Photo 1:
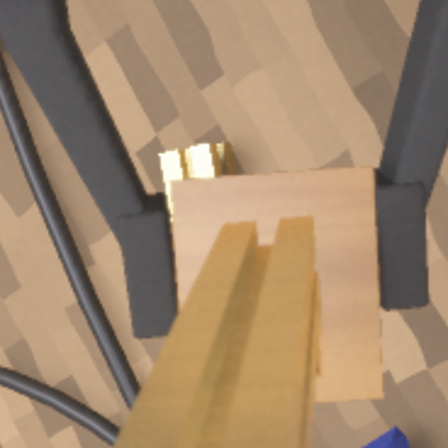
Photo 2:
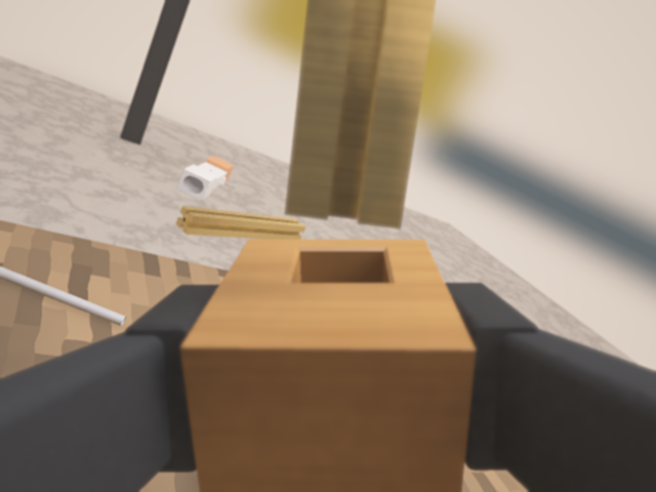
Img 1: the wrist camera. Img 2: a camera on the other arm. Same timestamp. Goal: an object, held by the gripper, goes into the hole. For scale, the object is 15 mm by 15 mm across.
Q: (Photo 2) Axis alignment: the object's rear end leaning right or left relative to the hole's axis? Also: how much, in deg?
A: 8° right
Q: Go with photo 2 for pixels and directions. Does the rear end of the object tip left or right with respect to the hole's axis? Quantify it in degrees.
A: 8° right
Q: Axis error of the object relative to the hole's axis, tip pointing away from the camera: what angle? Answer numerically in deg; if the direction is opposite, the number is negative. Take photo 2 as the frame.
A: -9
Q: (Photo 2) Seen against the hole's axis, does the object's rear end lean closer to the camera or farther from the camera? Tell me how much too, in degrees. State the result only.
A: 9° farther
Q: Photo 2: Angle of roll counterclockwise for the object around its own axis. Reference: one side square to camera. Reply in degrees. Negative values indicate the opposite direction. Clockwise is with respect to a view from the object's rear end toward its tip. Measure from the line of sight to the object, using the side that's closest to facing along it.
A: 2
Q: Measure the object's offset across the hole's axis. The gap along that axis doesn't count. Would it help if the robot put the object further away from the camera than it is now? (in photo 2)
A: Yes
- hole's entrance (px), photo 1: (273, 331)
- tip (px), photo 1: (272, 263)
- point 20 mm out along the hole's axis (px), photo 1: (282, 346)
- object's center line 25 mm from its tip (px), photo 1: (263, 301)
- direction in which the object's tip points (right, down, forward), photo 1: [0.11, -0.34, 0.94]
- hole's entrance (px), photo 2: (340, 263)
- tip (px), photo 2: (341, 214)
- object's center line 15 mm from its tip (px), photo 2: (355, 107)
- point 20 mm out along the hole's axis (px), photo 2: (339, 149)
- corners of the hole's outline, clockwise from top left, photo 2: (299, 248), (383, 248), (390, 281), (289, 281)
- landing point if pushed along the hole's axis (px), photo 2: (341, 294)
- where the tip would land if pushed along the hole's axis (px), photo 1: (267, 259)
